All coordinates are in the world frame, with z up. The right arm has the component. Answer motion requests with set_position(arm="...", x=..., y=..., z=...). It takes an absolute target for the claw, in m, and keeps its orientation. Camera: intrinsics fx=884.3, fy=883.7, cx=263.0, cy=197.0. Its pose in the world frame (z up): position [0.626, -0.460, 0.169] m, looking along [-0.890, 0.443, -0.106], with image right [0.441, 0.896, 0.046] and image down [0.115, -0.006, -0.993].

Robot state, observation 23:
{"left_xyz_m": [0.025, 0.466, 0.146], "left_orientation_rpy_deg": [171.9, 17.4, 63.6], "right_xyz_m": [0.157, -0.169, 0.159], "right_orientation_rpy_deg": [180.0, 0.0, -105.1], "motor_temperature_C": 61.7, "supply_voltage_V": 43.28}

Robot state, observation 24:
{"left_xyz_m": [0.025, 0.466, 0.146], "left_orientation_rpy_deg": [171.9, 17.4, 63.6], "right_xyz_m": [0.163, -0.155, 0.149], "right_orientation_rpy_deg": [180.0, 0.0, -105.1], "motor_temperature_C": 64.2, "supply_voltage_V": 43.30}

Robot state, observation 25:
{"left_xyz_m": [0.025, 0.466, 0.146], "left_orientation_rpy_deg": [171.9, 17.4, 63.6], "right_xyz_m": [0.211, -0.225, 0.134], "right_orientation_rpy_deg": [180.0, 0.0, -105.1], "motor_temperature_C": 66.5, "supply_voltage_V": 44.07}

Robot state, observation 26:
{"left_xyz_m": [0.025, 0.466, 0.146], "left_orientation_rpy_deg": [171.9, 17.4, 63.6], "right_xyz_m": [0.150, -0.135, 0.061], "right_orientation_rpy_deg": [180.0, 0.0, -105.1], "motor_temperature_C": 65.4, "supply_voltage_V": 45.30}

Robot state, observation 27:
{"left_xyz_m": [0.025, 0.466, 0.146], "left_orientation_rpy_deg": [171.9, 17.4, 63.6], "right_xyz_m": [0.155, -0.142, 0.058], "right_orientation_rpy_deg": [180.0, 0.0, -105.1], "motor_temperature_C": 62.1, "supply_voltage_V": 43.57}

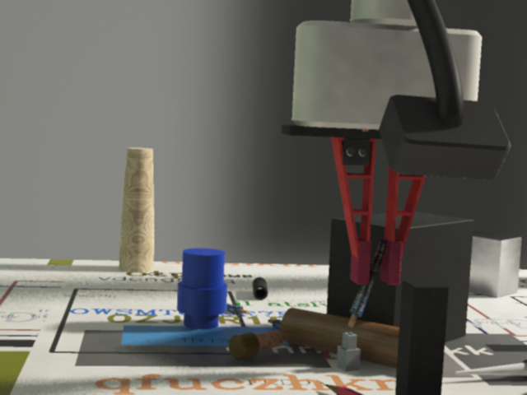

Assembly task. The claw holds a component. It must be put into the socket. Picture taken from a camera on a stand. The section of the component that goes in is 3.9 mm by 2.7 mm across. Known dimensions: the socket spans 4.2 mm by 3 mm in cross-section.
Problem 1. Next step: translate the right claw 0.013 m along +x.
set_position(arm="right", x=0.168, y=-0.142, z=0.058)
